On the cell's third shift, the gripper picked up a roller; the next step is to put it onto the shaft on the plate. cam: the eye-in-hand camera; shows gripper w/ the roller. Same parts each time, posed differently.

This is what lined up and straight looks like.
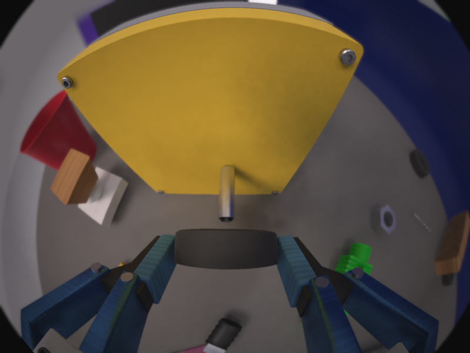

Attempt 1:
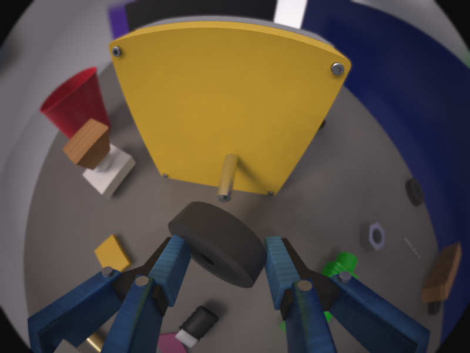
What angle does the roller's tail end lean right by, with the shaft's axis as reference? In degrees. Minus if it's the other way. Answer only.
-26
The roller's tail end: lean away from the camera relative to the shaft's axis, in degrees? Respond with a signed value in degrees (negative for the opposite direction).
-15
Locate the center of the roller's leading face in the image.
(223, 237)
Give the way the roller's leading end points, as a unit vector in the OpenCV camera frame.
[0.52, -0.54, 0.66]

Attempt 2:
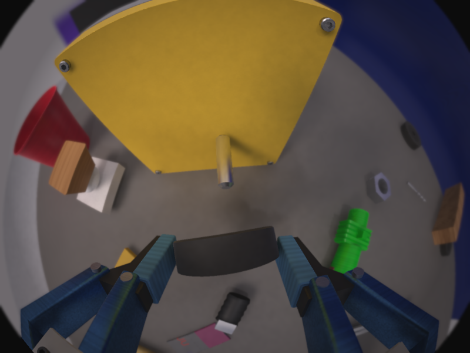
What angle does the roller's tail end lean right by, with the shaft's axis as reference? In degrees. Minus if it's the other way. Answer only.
5
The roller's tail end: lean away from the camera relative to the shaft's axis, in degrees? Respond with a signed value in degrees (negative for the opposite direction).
-1
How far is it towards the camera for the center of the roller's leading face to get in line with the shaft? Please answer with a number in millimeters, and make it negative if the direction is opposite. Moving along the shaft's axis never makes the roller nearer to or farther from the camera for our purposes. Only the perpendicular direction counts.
0.8
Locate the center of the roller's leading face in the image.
(223, 235)
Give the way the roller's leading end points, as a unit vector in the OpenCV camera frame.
[-0.18, -0.92, 0.35]

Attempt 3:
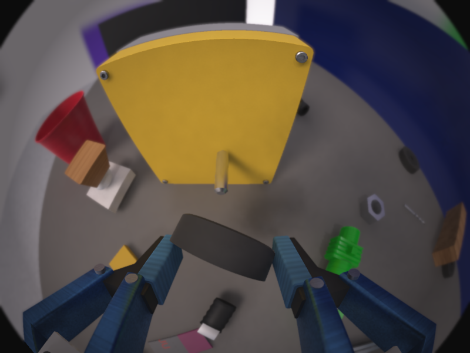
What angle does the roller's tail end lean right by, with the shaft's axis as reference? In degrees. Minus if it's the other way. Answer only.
-22
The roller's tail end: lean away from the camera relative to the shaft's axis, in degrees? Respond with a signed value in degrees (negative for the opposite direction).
3
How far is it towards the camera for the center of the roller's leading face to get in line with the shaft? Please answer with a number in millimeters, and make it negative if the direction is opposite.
-8.0
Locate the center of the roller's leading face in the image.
(228, 236)
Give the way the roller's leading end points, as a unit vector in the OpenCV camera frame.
[0.38, -0.81, 0.45]

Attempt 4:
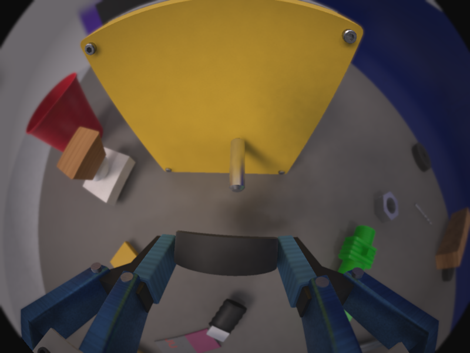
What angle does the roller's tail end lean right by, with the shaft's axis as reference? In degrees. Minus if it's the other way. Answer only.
-2
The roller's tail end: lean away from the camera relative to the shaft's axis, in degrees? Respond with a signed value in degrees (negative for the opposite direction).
3
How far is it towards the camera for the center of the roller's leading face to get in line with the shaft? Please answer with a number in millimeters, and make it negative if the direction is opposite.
2.6
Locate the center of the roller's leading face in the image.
(227, 235)
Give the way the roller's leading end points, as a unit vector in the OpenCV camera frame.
[0.06, -0.93, 0.35]

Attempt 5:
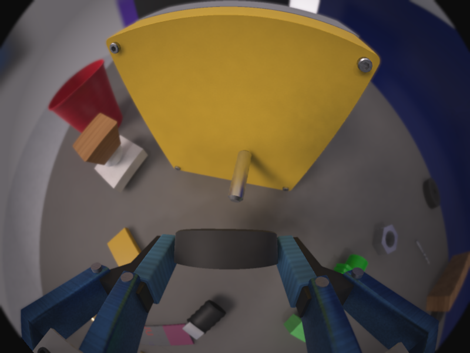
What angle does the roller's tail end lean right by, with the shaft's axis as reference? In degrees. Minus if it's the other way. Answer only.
12
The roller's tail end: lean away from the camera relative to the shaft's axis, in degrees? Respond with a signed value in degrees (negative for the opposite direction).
-1
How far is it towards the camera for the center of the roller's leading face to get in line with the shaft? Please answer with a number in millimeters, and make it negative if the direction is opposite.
-1.5
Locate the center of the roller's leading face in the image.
(226, 235)
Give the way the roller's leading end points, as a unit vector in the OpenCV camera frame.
[0.00, -0.90, 0.43]

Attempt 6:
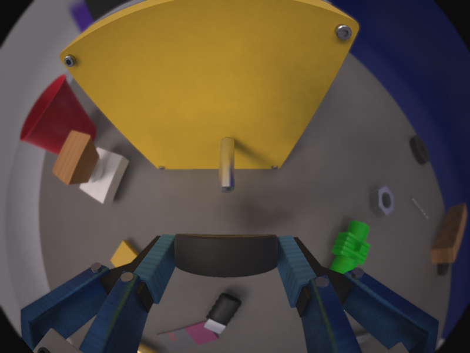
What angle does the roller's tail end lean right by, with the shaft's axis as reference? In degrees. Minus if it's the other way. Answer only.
0
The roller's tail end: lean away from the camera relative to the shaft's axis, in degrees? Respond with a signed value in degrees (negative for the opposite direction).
0
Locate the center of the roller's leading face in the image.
(226, 235)
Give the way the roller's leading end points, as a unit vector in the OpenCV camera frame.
[0.00, -0.95, 0.32]

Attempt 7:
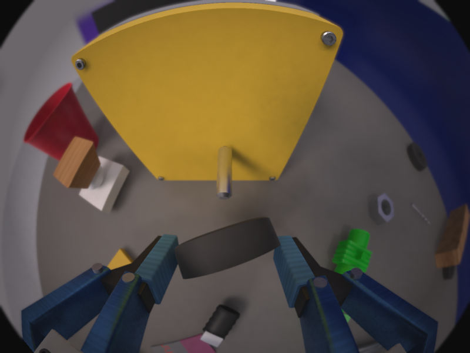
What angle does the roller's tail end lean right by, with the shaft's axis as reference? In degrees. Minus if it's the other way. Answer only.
20
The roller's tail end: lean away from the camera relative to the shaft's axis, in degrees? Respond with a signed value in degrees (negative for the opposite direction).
-2
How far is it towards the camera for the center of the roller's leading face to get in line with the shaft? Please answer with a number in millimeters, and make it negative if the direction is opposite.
1.4
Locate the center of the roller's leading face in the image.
(222, 236)
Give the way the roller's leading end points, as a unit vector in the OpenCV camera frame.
[-0.35, -0.84, 0.41]
